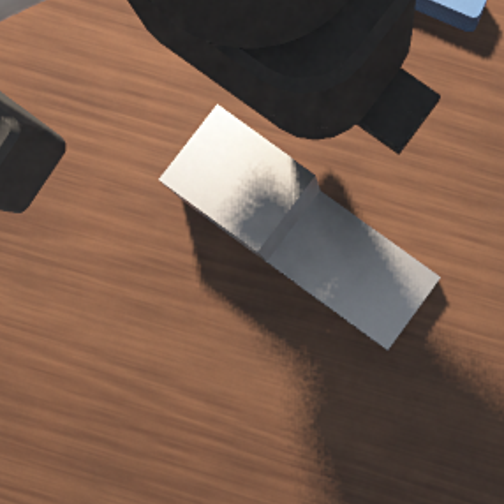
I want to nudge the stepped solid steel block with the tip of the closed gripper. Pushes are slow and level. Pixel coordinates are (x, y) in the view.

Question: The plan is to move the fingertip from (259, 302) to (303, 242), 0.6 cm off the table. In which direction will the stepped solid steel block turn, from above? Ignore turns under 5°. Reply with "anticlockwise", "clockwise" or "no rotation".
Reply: anticlockwise
